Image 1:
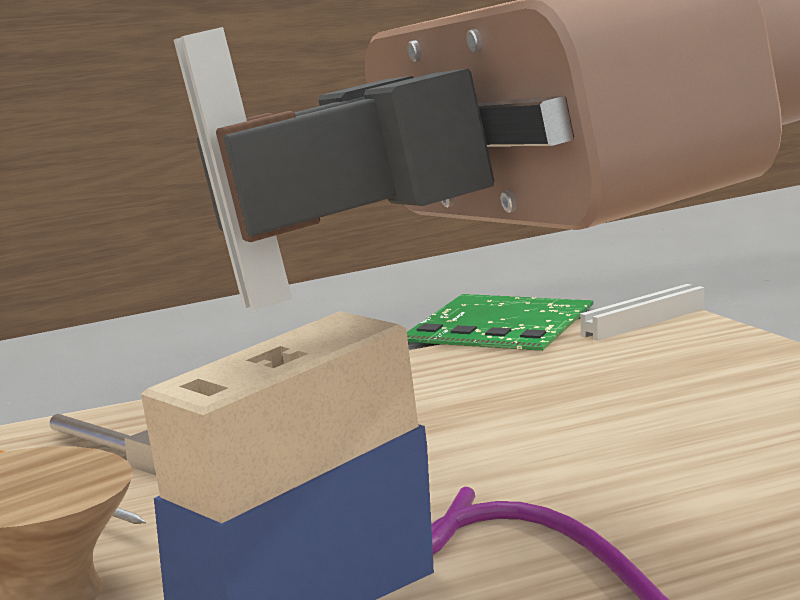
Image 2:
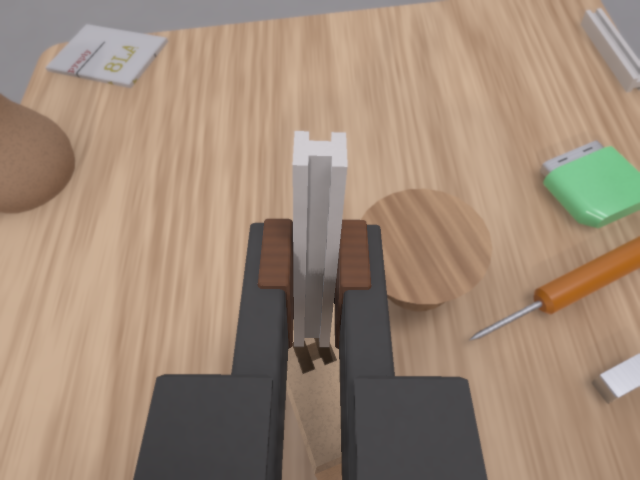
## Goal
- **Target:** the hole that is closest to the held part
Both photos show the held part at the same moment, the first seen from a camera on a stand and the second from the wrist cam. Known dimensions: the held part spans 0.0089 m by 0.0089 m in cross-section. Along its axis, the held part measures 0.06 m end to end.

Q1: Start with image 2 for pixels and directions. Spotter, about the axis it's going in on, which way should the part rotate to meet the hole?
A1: Counterclockwise
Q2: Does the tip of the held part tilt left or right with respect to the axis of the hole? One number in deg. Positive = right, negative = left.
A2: -10
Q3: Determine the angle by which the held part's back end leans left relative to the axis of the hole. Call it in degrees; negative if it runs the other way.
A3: -10
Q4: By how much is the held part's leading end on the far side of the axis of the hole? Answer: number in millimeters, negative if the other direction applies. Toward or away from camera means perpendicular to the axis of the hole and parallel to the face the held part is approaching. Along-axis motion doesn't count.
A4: -0.5
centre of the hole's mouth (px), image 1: (277, 356)
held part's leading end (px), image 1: (267, 303)
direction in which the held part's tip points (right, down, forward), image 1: [0.23, 0.96, 0.17]
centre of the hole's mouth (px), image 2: (314, 351)
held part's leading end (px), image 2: (312, 331)
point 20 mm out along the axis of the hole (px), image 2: (302, 317)
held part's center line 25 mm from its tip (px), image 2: (314, 274)
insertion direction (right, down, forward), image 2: [0.12, 0.60, 0.79]
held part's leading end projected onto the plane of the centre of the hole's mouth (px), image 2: (318, 351)
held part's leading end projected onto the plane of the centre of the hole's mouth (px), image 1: (275, 355)
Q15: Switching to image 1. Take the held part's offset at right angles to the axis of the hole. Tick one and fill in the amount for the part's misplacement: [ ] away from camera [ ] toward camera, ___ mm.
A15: Away from camera, 1.2 mm
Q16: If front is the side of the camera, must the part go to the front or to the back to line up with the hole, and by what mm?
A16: To the front, 1.2 mm.
